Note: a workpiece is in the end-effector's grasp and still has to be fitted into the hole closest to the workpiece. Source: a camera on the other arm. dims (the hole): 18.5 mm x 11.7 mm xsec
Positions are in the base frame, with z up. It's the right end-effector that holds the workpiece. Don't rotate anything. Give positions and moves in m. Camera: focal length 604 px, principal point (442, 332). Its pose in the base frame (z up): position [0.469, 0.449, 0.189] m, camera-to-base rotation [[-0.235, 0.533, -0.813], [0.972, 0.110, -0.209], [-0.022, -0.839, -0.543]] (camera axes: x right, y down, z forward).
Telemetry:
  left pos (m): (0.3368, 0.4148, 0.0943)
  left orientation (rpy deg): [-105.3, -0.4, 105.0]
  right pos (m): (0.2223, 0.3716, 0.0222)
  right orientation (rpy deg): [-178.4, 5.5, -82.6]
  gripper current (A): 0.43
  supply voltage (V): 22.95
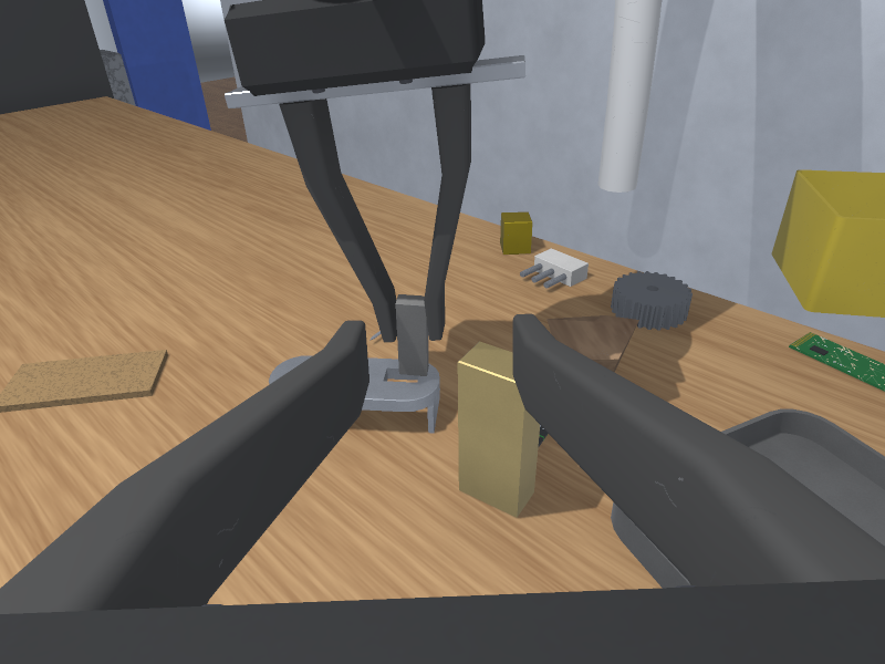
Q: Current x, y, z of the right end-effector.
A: (0.2223, 0.3716, 0.0222)

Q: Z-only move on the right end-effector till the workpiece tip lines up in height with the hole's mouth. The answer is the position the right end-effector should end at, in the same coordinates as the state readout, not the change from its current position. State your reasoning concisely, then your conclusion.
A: Now at (0.2223, 0.3716, 0.0222)
Move by (0.0000, 0.0000, -0.0034)
x: 0.2223 + 0.0000 = 0.2223
y: 0.3716 + 0.0000 = 0.3716
z: 0.0222 - 0.0034 = 0.0188
=> (0.2223, 0.3716, 0.0188)
